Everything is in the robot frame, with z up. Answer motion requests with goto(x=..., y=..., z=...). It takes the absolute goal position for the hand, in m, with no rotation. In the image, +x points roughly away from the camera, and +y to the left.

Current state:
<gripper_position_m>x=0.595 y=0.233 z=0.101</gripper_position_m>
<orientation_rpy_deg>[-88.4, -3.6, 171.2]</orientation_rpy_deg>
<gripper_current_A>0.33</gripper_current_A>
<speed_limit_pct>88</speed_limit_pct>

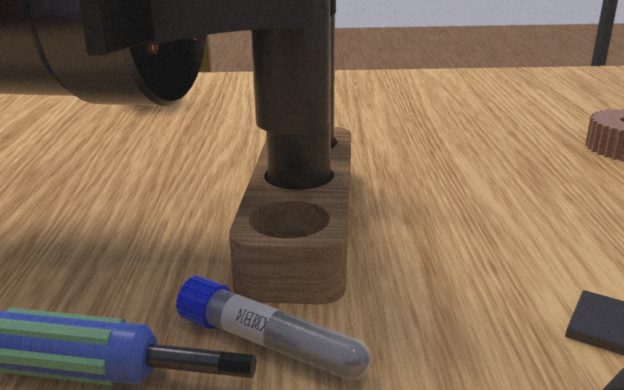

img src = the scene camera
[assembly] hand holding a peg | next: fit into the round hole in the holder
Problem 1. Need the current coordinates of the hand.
x=0.595 y=0.233 z=0.101
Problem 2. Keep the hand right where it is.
goto(x=0.595, y=0.233, z=0.101)
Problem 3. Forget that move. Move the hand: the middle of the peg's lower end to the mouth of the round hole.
goto(x=0.584, y=0.234, z=0.066)
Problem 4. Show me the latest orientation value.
[-88.4, -3.6, 171.2]
